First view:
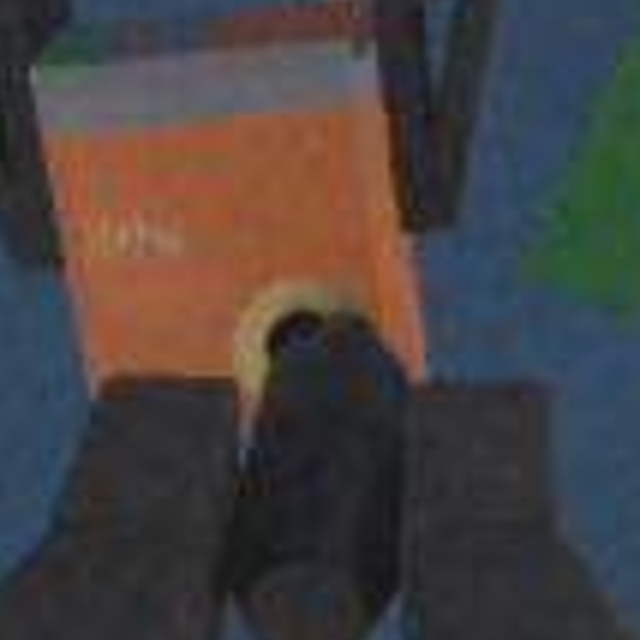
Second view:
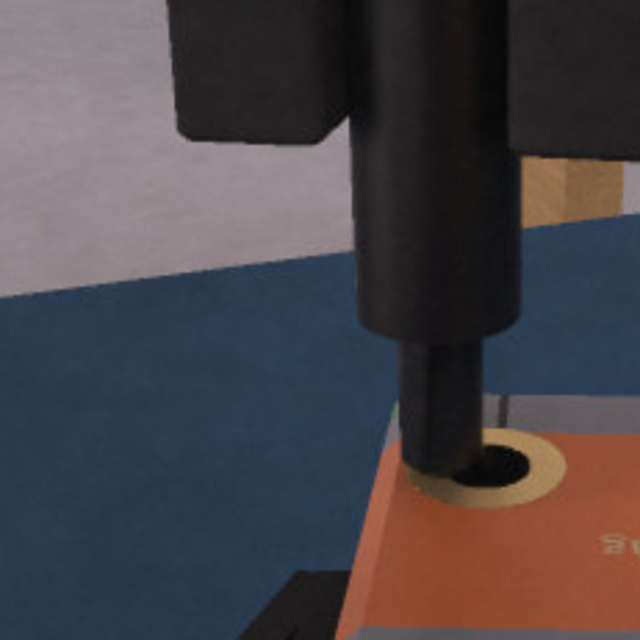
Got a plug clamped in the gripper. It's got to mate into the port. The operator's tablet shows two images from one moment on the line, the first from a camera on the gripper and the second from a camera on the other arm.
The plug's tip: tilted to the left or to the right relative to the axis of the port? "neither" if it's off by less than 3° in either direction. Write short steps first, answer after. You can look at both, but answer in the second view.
Tip at [442, 463]
20 mm back along its center line: [437, 174]
If it were straight, that would be at [437, 174]
The difference has a component of 0.0 px to the right
At about 16.34 px/mm, that's 0.0 / 16.34 = 0.0 mm
Its tail end leans asin(0.0 / 20) = 0° that way
So: neither
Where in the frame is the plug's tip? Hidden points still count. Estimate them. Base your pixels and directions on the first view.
[345, 344]
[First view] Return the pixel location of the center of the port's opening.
[305, 347]
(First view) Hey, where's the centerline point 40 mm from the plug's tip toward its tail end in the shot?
[309, 589]
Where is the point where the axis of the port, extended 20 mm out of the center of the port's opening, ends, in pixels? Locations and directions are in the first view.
[284, 455]
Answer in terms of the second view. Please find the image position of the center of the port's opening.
[486, 466]
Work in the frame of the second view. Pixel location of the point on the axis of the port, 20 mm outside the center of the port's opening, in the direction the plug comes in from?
[485, 177]
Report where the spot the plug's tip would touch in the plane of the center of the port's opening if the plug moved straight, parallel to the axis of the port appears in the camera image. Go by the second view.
[442, 465]
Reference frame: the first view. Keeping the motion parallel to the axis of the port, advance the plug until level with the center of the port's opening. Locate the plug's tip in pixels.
[345, 343]
